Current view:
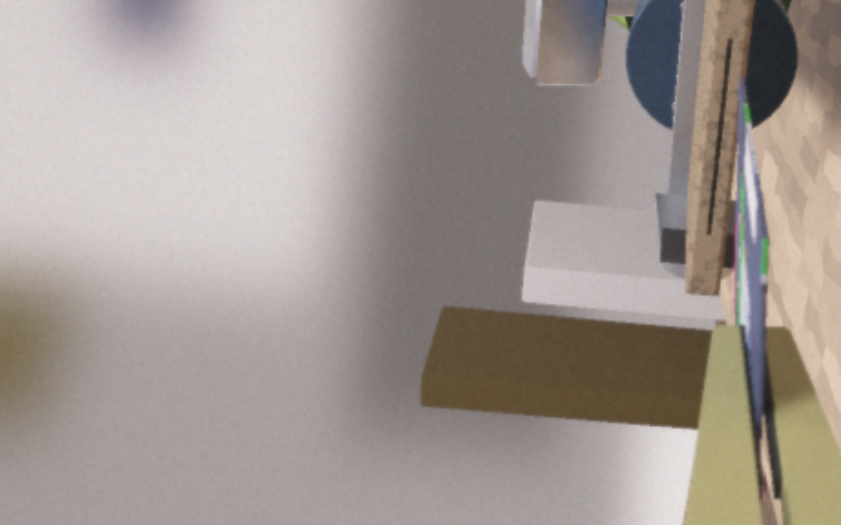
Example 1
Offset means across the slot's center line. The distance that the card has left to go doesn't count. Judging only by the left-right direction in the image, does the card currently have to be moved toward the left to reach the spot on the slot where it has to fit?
Yes
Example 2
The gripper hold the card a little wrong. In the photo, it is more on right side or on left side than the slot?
Right side
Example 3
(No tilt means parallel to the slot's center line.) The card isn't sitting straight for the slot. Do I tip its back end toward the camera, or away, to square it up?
Away
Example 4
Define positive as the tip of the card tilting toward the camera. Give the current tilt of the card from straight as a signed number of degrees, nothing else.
-5
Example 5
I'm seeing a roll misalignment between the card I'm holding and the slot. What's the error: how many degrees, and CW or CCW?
5° CCW
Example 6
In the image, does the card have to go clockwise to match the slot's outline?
Yes.
